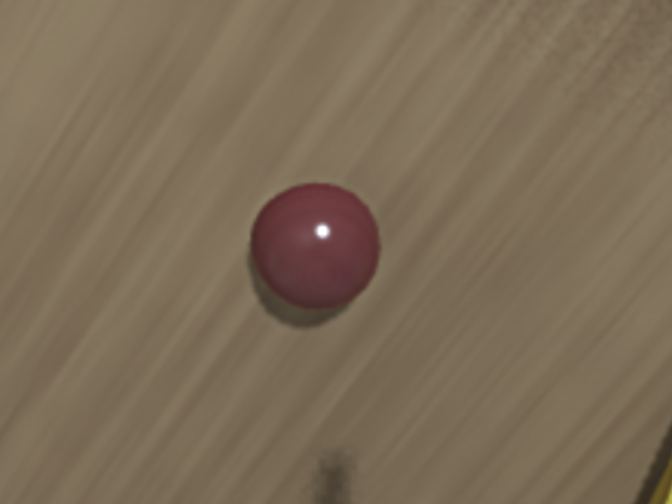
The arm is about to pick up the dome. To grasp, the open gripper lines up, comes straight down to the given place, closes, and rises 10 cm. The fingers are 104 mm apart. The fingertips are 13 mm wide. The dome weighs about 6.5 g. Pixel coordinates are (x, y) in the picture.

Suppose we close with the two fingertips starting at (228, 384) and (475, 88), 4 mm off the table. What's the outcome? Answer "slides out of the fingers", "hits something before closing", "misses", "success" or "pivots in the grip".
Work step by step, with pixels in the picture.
Way in: clear.
The fingers overlap it by 13 mm from their tips.
Width at the pads: 32 mm
Once gripped, the pads press on it about 15° from head-on.
Weight: about 6.5 g
Center of mass: (317, 255), 5 mm horizontally from the middle of where it's gripped
The pads can hold that.
Answer: success
